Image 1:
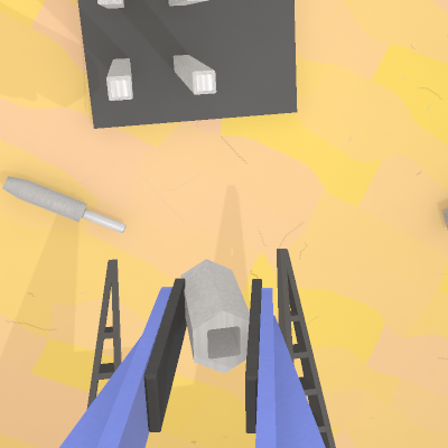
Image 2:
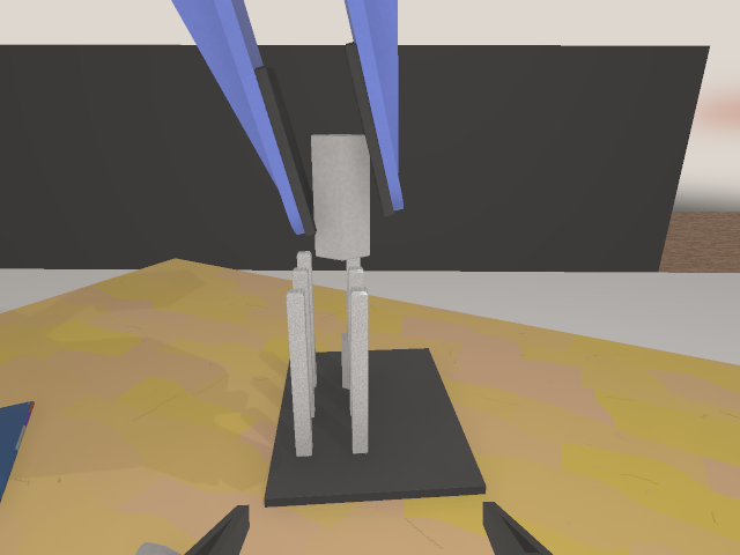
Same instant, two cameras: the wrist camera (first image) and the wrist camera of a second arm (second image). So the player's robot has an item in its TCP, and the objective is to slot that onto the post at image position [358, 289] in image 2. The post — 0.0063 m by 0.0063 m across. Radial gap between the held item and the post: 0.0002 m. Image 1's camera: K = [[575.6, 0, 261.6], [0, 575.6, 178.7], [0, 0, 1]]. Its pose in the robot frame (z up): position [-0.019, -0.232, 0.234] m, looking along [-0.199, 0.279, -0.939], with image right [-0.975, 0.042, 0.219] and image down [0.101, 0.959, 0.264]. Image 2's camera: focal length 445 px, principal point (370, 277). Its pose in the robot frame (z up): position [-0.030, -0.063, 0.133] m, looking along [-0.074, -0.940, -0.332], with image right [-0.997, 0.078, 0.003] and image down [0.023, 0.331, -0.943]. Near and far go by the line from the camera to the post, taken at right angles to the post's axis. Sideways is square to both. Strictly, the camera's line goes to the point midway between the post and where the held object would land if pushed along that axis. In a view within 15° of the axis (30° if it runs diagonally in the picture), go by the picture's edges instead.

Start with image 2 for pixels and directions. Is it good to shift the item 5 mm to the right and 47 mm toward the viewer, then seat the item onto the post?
No. That move goes the wrong way. Twist the item 2 degrees anticlockwise, as seen from its back end. Move the item 5 mm to the right and 47 mm away from the viewer. Then slide it straight on.
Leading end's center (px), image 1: (207, 285)
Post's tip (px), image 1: (204, 82)
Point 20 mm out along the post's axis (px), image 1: (215, 91)
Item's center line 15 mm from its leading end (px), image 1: (215, 314)
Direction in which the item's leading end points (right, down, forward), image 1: [-0.22, -0.26, 0.94]
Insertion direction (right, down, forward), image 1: [-0.22, -0.26, 0.94]
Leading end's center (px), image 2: (343, 252)
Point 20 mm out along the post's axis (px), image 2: (358, 235)
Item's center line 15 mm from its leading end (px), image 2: (341, 189)
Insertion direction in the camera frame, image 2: [0.00, 0.94, 0.33]
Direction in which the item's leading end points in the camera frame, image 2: [0.00, 0.94, 0.33]
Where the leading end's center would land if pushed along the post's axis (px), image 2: (344, 353)
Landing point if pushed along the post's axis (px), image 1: (194, 244)
